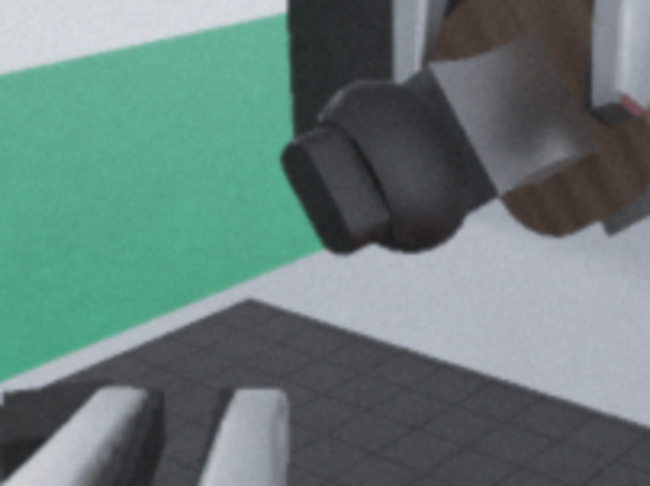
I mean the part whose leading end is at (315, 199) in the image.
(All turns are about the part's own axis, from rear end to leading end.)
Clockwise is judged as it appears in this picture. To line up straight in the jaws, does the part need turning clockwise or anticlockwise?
clockwise
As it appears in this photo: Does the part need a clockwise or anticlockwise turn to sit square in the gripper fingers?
clockwise
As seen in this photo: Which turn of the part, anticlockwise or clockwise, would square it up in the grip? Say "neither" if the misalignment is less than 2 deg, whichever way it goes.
clockwise
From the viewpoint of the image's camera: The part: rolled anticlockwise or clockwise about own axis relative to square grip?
anticlockwise
